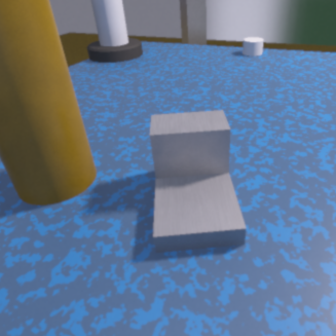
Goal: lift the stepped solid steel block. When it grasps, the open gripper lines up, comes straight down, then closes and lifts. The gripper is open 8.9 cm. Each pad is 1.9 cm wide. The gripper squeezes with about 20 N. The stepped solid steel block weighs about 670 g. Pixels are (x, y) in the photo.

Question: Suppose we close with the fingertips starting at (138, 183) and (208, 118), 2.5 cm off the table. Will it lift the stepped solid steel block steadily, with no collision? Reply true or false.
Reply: false
